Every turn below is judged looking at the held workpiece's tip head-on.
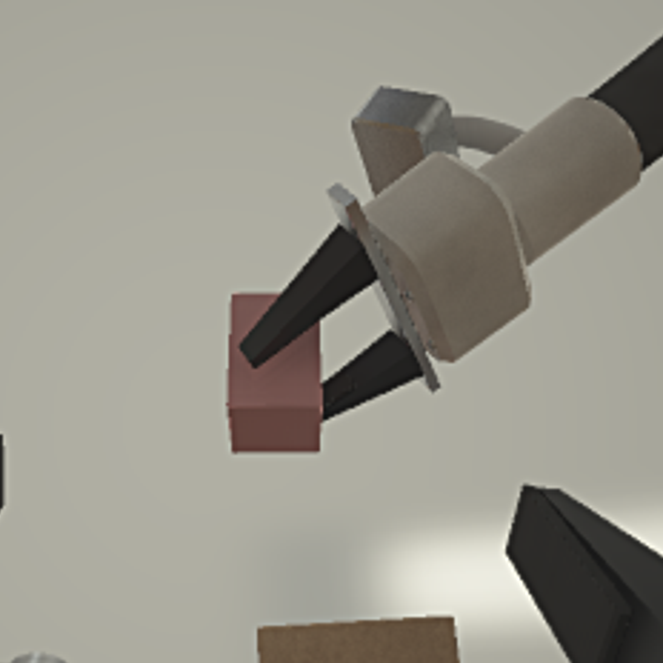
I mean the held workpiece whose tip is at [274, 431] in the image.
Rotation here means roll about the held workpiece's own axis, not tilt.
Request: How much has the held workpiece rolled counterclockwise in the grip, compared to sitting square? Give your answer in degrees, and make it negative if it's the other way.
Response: -23
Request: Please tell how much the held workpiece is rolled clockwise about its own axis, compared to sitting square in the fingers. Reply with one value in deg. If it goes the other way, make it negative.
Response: 23
